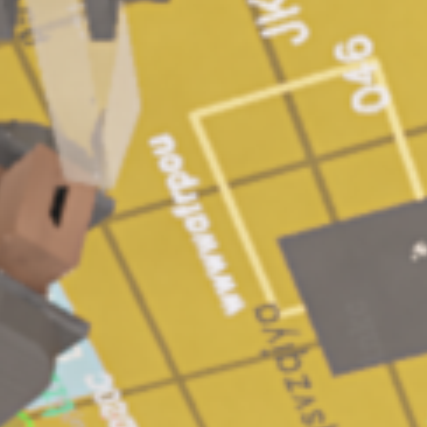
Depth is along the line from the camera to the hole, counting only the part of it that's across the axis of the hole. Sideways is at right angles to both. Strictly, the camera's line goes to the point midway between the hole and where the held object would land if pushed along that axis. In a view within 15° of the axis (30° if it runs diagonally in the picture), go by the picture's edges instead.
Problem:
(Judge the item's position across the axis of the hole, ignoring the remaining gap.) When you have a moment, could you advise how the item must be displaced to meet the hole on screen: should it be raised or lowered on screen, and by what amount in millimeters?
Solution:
Raised, 1.0 mm

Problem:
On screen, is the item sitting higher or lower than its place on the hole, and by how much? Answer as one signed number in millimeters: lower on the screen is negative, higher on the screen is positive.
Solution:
-1.0 mm

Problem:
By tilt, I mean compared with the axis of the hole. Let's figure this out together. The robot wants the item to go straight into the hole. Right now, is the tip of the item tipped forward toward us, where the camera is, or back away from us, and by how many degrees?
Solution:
Back away from us, 32.7 degrees.

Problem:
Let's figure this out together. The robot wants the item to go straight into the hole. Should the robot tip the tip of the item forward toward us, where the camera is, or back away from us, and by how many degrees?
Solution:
Forward toward us, 32.7 degrees.

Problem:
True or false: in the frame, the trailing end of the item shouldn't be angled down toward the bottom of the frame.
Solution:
False
